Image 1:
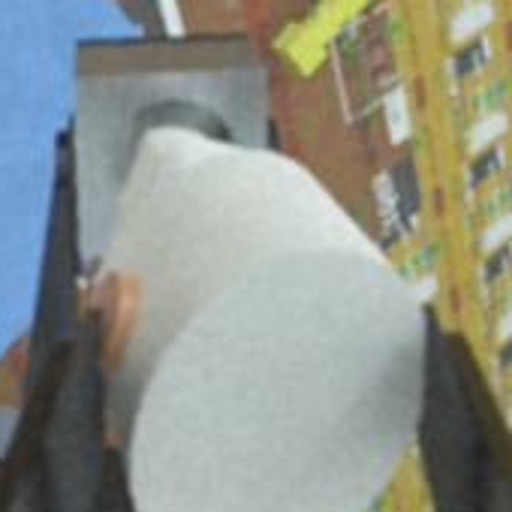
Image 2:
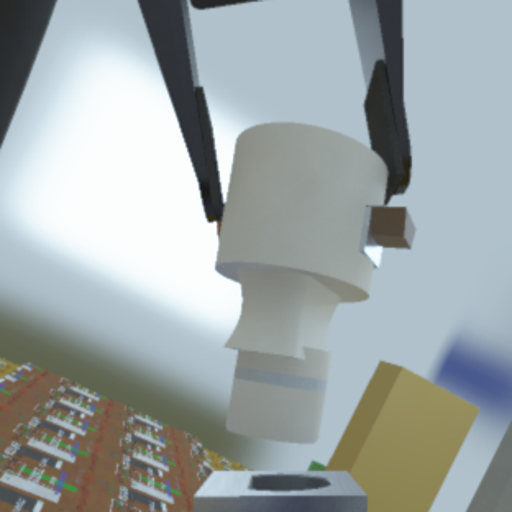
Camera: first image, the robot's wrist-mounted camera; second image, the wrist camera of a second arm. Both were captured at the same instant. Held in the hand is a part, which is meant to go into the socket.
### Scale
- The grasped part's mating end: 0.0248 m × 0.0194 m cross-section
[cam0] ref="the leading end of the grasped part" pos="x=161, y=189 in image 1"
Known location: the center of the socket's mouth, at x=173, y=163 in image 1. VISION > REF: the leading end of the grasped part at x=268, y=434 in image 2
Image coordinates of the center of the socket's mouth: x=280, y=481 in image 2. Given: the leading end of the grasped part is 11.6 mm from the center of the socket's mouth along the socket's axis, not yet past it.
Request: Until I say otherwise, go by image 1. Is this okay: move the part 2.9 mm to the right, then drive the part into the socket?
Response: No. Tilt the part's tail end 9 degrees to the left and 3 degrees nearer to the camera, pivoting on its tip. Roll it 21 degrees anticlockwise, as seen from its tail end. Then make that move, and guide it straight in.
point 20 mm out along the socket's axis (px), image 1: x=181, y=205
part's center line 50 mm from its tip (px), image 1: x=242, y=336
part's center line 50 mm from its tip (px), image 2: x=300, y=236
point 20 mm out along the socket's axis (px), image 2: x=280, y=400
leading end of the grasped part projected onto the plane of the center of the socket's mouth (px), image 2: x=268, y=481
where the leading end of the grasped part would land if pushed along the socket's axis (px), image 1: x=158, y=165

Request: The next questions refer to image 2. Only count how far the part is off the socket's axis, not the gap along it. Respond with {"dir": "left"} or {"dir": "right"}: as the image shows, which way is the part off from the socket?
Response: {"dir": "left"}
